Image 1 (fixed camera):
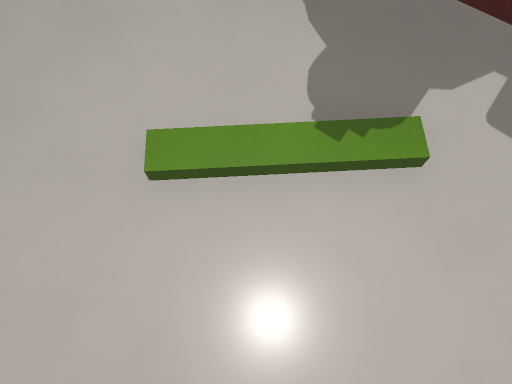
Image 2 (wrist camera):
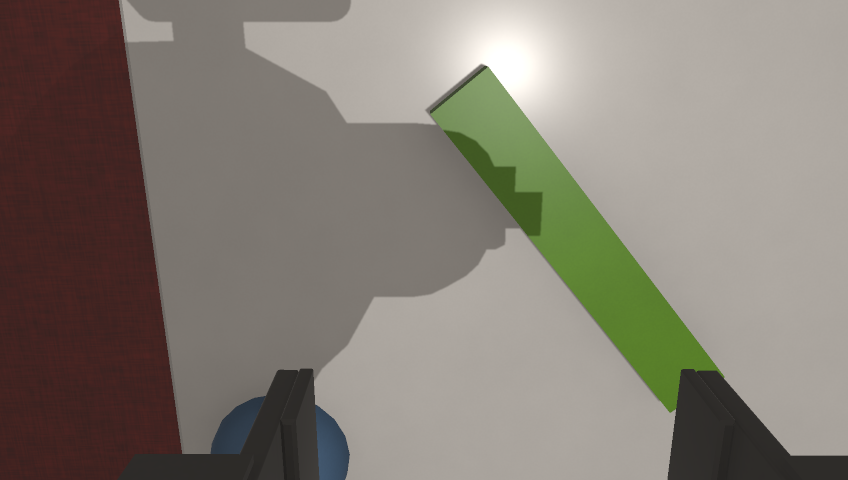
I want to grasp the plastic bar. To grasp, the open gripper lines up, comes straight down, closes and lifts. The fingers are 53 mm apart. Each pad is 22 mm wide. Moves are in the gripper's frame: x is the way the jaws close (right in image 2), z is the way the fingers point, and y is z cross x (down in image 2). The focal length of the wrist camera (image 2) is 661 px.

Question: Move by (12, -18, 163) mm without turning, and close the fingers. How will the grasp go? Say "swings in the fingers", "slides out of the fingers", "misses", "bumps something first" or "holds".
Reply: bumps something first
